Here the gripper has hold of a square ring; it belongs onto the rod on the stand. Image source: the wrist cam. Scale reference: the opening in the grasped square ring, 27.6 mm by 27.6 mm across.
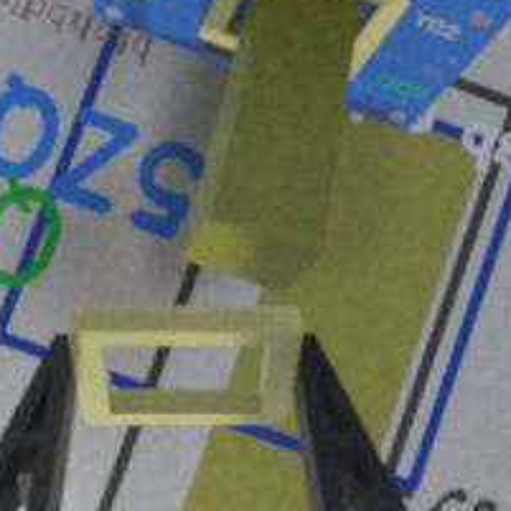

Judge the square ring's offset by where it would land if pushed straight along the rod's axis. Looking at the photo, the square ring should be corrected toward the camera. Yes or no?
Yes
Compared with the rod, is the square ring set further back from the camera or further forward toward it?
Further back
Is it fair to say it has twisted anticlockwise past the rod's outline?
Yes
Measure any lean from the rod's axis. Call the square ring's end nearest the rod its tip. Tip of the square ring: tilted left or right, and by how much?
Left by 13°
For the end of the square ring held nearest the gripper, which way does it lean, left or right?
right
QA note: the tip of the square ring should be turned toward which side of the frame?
Right
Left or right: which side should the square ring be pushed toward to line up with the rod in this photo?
right
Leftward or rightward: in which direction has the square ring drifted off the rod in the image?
Leftward
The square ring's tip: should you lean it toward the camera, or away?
toward
